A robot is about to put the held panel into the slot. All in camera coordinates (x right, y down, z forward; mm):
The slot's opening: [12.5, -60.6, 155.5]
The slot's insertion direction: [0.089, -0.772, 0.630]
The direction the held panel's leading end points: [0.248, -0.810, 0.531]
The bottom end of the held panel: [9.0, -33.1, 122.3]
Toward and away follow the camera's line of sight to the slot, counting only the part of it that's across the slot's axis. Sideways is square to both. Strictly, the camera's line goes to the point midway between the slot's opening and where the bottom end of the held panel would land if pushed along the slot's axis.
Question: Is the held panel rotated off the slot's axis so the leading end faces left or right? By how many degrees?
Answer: 9 deg right

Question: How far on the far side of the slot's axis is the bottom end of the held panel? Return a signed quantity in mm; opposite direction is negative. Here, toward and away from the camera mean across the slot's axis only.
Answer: -8

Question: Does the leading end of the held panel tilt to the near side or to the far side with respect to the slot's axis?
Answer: near side
